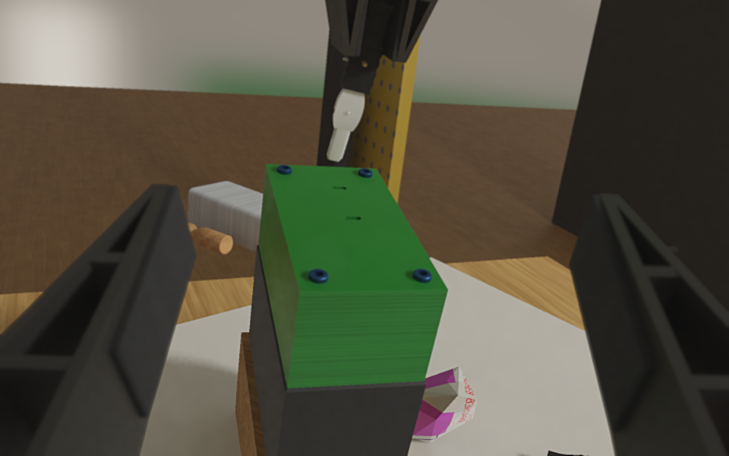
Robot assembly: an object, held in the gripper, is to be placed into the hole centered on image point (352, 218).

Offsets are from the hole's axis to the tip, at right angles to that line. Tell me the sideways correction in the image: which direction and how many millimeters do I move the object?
Right, 8 mm

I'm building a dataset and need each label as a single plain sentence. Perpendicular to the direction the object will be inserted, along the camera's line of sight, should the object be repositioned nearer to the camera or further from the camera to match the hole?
It should be repositioned nearer to the camera.

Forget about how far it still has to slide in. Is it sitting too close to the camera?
No

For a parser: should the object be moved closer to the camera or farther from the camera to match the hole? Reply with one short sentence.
It should be moved closer to the camera.

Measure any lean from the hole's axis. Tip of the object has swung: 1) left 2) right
1

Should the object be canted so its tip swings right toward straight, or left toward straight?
Right

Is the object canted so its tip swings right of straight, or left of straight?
Left

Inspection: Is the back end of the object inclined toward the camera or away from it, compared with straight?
The back end is inclined 1.7° toward the camera.

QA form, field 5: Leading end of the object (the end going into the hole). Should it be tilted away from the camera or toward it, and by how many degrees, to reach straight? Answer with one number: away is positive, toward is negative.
-1.7°

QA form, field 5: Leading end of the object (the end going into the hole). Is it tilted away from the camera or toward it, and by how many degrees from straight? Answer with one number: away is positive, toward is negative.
1.7°
